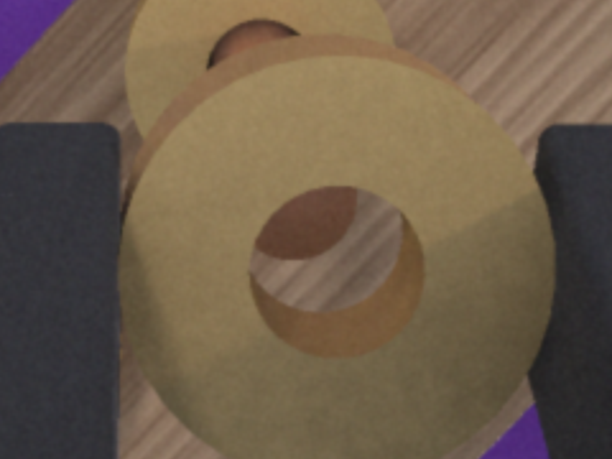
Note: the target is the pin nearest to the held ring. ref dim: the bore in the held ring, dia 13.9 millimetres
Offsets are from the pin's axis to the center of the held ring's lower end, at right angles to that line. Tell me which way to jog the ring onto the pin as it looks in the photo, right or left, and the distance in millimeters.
Left, 1.6 millimeters
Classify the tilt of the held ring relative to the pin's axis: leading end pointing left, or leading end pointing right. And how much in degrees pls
left, 2 degrees
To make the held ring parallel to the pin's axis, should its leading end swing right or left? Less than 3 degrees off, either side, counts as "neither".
neither
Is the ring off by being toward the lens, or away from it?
Toward the lens, 0.6 mm.
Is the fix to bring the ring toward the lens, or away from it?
Away from the lens, 0.6 mm.
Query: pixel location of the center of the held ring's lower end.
(321, 232)
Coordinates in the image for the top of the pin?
(293, 199)
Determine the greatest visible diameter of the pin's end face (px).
127 px
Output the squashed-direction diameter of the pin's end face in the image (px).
122 px
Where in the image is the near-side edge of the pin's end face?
(277, 139)
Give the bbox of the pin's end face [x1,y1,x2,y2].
[230, 137, 356, 260]
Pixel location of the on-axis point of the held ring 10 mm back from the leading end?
(335, 268)
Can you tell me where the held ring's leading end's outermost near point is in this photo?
(268, 41)
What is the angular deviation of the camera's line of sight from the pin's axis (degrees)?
18 degrees
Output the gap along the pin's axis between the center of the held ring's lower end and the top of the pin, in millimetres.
12.6 mm
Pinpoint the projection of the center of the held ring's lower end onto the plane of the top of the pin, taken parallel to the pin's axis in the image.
(308, 188)
